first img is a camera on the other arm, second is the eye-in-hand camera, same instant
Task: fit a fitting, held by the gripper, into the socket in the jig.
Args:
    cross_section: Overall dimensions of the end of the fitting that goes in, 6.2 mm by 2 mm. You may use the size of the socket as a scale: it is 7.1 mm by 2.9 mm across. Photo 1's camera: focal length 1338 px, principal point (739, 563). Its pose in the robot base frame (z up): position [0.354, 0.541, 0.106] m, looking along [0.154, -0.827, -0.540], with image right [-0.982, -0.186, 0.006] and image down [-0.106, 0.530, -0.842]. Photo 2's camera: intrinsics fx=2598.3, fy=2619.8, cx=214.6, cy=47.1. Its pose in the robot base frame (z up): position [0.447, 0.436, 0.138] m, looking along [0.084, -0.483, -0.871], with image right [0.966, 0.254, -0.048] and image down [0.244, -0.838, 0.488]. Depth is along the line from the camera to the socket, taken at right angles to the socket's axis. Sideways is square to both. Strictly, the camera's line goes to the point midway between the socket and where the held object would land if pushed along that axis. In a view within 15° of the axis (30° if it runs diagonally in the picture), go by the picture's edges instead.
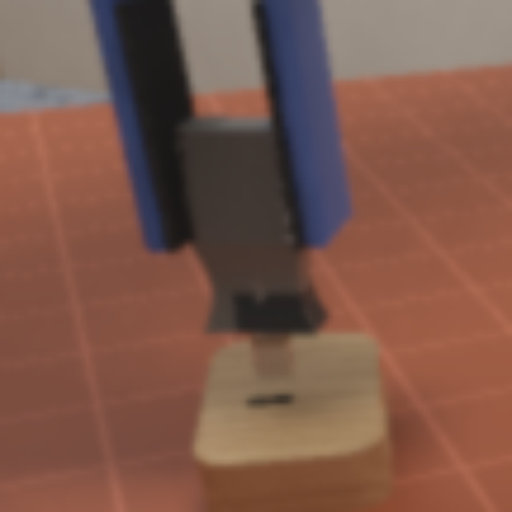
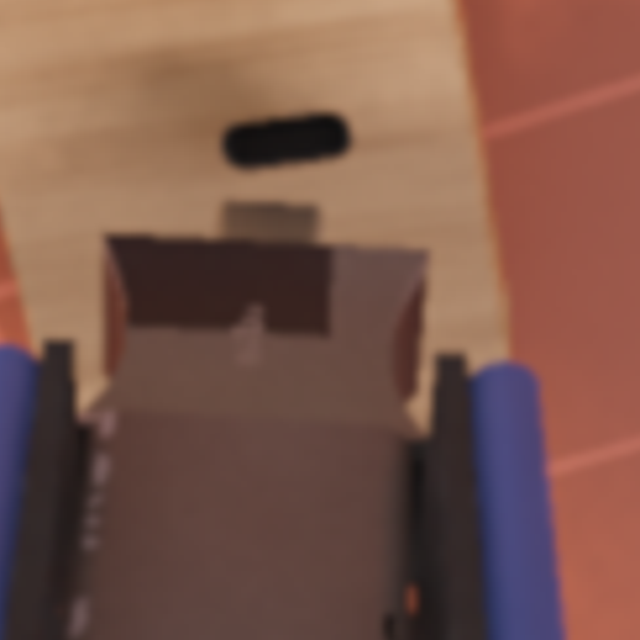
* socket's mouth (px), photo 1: (270, 400)
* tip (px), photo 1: (276, 375)
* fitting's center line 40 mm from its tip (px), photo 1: (237, 122)
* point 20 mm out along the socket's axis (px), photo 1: (246, 283)
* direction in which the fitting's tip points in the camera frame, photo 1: [-0.02, 0.88, 0.47]
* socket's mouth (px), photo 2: (286, 141)
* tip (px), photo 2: (270, 214)
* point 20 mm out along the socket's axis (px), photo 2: (276, 348)
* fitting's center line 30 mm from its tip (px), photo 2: (240, 606)
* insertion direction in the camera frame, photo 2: [0.05, -0.49, 0.87]
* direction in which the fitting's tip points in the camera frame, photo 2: [0.07, -0.56, 0.83]
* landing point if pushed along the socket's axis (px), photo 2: (272, 185)
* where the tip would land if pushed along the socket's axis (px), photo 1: (279, 392)
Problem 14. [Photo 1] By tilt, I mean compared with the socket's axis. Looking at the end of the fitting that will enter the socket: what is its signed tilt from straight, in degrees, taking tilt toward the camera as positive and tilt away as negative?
4°
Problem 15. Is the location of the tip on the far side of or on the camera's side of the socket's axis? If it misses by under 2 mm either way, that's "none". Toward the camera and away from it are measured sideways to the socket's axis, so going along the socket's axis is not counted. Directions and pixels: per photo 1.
far side
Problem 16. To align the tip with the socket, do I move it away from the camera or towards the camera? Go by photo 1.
towards
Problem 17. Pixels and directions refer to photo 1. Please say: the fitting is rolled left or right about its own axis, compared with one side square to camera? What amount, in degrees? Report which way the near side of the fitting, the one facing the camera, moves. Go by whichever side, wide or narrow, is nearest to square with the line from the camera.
Unclear from this view: somewhere between 32° left and 23° right. I'd look again from closer, or from another side.
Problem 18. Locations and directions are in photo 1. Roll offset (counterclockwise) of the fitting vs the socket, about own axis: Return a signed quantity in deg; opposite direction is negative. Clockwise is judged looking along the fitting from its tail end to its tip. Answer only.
-11
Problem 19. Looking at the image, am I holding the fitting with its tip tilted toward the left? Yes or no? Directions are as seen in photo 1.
Yes
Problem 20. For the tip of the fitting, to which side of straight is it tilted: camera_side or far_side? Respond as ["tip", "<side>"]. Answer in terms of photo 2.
["tip", "camera_side"]
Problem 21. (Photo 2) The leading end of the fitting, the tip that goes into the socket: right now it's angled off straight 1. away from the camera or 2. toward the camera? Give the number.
2
